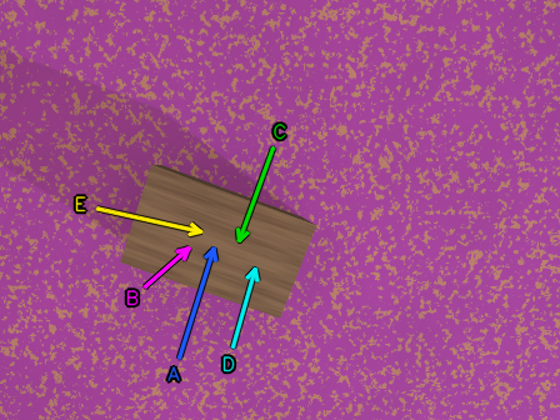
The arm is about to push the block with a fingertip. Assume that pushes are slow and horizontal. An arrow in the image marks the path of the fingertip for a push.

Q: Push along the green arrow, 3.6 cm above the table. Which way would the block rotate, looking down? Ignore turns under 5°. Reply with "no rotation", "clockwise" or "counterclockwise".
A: clockwise
